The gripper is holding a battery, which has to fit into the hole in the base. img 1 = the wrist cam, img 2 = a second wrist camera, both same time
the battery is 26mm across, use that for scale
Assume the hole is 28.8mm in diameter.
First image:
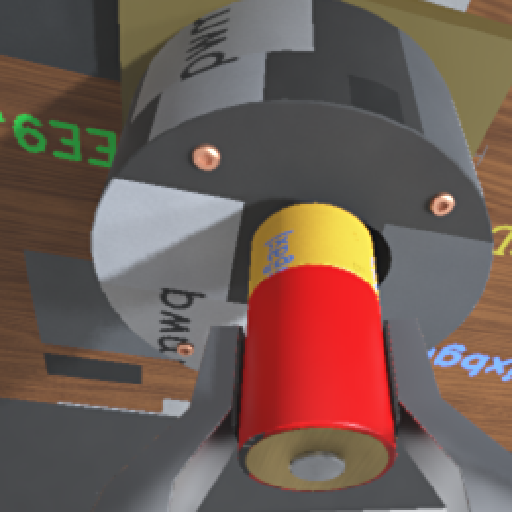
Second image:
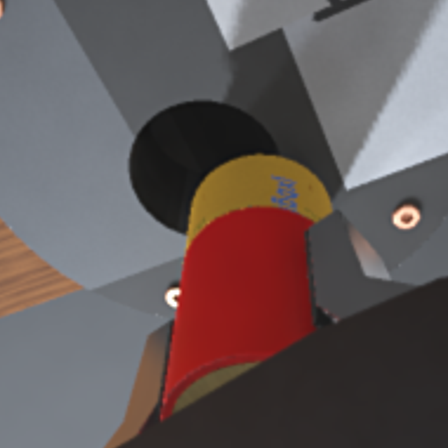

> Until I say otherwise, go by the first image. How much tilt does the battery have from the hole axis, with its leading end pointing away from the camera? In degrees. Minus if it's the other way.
0

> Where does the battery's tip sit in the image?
(311, 250)

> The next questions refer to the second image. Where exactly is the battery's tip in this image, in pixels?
(261, 218)

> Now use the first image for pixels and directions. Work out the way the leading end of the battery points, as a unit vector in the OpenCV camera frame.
[-0.03, -0.79, 0.61]

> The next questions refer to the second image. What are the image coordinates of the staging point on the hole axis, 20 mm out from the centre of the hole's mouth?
(198, 233)

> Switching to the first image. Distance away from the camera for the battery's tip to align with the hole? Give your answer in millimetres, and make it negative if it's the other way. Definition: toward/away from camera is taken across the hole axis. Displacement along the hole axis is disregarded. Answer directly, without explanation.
11

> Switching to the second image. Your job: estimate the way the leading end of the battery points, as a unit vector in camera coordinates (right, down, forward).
[0.00, -0.64, 0.77]

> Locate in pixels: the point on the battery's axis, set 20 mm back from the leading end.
(261, 284)

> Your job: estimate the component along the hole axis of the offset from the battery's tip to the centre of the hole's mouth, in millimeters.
6 mm

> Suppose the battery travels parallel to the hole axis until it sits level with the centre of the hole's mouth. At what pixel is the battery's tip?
(261, 200)

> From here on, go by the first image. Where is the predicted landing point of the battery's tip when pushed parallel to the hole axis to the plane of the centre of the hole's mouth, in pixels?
(311, 230)

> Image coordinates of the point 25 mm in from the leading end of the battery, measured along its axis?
(314, 341)

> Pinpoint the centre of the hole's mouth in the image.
(332, 264)

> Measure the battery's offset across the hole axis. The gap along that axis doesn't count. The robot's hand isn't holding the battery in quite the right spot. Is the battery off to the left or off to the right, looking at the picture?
It's off to the left.

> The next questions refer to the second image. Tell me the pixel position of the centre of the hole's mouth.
(205, 174)

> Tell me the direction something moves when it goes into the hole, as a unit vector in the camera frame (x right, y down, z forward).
[0.00, -0.64, 0.77]
